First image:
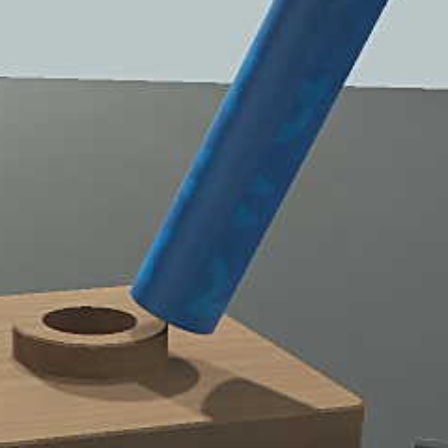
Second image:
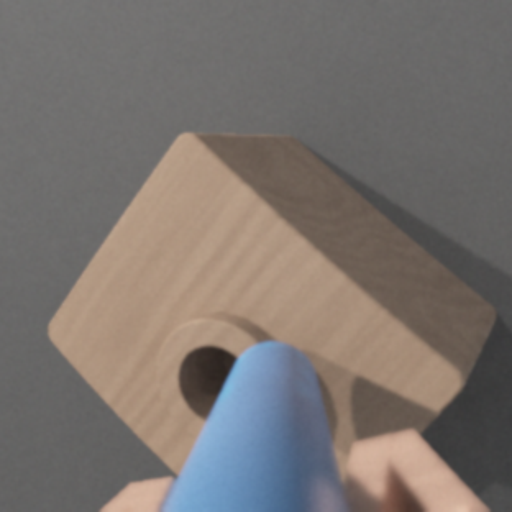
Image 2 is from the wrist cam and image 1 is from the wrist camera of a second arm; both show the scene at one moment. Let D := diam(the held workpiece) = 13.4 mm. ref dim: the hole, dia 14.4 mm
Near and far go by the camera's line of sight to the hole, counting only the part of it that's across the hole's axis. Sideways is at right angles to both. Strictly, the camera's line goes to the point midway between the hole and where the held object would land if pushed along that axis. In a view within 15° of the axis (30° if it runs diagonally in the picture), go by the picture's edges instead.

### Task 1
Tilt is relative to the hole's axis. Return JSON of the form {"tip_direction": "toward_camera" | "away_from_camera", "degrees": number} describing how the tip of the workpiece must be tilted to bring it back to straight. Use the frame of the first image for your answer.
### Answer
{"tip_direction": "toward_camera", "degrees": 3}

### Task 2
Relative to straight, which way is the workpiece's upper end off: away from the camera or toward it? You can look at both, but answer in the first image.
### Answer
Its upper end is off toward the camera.

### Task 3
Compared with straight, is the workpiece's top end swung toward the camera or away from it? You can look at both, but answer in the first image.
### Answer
The top end is swung toward the camera.

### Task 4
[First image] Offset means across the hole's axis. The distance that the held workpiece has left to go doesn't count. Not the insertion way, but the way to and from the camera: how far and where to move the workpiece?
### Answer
2.9 mm farther from the camera

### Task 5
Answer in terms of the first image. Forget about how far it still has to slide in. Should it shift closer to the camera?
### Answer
No

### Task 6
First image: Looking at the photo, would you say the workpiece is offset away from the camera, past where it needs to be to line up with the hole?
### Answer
No

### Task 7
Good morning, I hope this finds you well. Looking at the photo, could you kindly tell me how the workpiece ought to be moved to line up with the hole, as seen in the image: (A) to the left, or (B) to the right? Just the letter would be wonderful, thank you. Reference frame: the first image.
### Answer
A

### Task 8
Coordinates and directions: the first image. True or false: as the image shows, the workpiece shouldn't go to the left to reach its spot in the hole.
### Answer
False

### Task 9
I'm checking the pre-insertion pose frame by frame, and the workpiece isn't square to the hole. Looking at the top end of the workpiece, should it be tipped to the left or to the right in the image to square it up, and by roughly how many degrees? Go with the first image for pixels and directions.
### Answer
To the left, about 24°

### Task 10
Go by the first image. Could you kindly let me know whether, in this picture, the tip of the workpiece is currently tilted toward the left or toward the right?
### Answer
The tip is tilted toward the left.
